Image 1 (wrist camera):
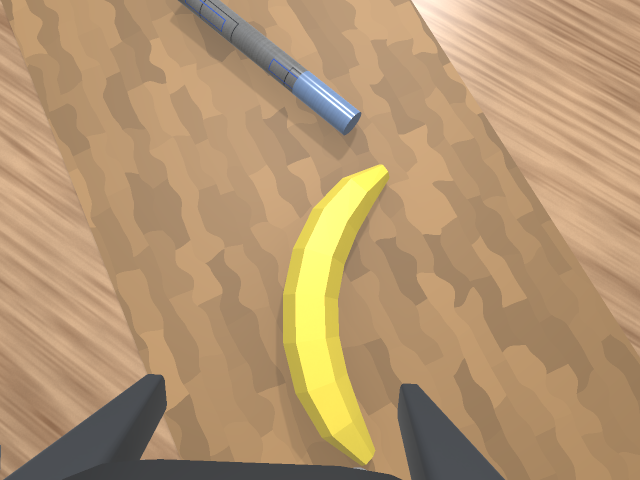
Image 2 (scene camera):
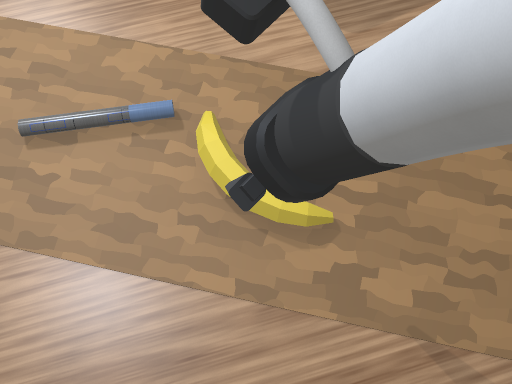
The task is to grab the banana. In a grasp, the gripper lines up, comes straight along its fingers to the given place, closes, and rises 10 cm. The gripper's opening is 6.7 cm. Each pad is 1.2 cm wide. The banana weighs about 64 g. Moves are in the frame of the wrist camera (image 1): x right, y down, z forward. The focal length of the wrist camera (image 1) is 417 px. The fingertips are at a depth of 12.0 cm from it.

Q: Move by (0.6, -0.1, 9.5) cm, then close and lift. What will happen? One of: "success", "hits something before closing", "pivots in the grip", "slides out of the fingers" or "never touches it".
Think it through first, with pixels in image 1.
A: Open fingertips: (245, 322) and (375, 326)
Their height above the table: 1.2 cm
Way in: clear.
The fingers overlap it by 1.8 cm from their tips.
Width at the pads: 2.8 cm
Once gripped, the pads press on it head-on.
Weight: about 64 g
Center of mass: (326, 298)
The pads can hold that.
Answer: success

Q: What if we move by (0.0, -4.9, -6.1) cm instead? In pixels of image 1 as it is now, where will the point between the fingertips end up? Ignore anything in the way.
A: (242, 212)

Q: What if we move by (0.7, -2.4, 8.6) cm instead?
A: (312, 282)
